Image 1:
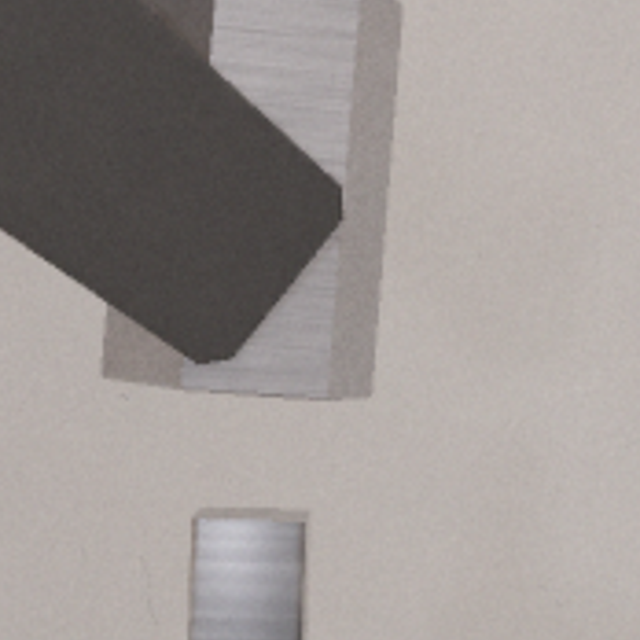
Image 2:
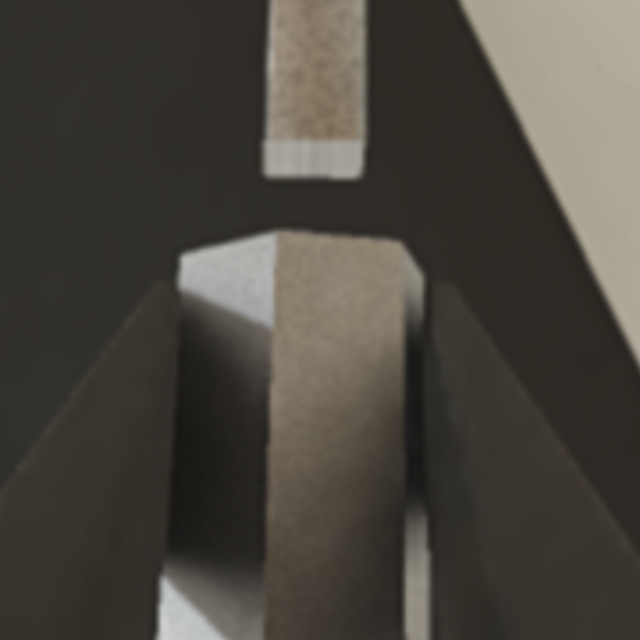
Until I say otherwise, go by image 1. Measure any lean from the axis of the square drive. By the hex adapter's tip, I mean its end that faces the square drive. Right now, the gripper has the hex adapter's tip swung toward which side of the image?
Left

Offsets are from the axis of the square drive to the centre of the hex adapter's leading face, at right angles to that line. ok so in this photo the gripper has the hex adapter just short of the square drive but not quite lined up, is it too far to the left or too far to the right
too far to the left

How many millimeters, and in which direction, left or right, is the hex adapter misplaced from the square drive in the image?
2 mm, left

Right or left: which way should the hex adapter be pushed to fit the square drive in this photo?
It should be pushed to the right.
